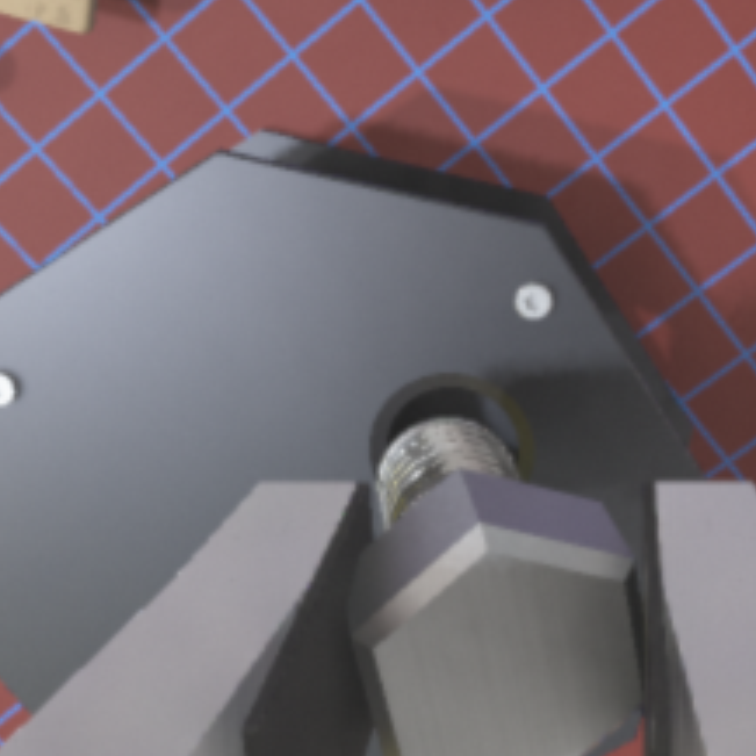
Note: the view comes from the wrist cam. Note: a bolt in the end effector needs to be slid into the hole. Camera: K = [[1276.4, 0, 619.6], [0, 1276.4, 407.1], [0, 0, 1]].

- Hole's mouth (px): (452, 451)
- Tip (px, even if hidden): (445, 478)
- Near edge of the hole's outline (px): (468, 391)
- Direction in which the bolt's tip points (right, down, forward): [-0.26, -0.35, 0.90]
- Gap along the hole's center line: 9 mm
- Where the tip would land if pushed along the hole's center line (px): (452, 451)
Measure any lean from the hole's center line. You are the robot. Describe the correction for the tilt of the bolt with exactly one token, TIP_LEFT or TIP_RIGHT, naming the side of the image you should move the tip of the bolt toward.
TIP_RIGHT
